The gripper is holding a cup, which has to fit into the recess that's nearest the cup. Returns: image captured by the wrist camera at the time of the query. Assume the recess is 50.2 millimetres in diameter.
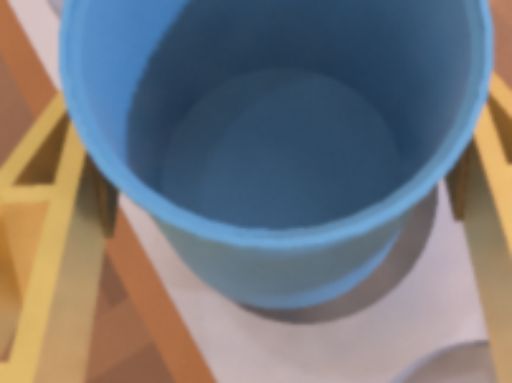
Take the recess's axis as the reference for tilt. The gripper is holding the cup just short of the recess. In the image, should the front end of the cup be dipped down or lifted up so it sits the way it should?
up
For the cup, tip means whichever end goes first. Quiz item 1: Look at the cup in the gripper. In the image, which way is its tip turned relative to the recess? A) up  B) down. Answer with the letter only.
B
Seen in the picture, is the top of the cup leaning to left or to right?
right
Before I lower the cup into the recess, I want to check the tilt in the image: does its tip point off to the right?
No
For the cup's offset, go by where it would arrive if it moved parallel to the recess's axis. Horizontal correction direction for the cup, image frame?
right
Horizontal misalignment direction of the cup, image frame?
left
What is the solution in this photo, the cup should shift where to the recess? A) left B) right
B
